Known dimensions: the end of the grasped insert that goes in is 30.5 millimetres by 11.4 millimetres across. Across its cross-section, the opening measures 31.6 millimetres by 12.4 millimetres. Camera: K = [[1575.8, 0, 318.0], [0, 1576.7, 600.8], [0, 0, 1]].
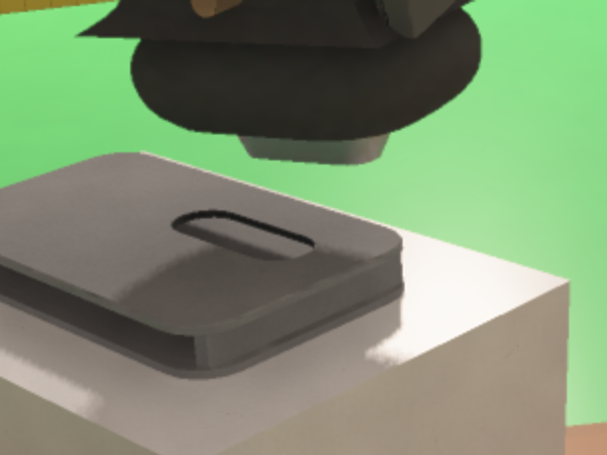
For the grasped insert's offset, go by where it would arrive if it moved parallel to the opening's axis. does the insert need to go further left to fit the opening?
yes
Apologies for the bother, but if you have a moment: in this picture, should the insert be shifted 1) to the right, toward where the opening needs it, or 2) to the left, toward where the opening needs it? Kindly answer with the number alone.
2
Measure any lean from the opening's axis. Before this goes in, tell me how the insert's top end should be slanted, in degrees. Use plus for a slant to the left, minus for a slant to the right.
-2°
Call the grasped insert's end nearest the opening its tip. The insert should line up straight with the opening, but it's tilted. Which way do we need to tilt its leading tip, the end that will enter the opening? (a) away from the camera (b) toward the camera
a
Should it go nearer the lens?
Yes
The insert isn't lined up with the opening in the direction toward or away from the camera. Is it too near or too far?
Too far
